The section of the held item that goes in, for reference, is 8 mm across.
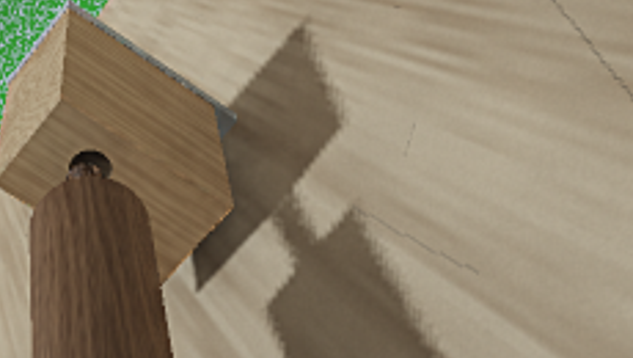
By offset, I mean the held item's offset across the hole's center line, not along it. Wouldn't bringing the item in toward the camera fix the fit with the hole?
Yes
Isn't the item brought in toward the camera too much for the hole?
No
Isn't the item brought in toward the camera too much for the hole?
No
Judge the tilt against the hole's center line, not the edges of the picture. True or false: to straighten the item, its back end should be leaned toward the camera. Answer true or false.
false
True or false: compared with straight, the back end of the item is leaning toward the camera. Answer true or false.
true
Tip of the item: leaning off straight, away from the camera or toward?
Away
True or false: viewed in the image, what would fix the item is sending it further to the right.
True
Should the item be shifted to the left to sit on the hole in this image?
No
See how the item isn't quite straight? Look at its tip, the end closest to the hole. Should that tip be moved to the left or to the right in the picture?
Right
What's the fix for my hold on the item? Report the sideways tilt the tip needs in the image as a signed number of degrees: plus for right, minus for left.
3.4°
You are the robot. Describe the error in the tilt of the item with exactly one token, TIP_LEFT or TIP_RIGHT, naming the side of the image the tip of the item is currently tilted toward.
TIP_LEFT
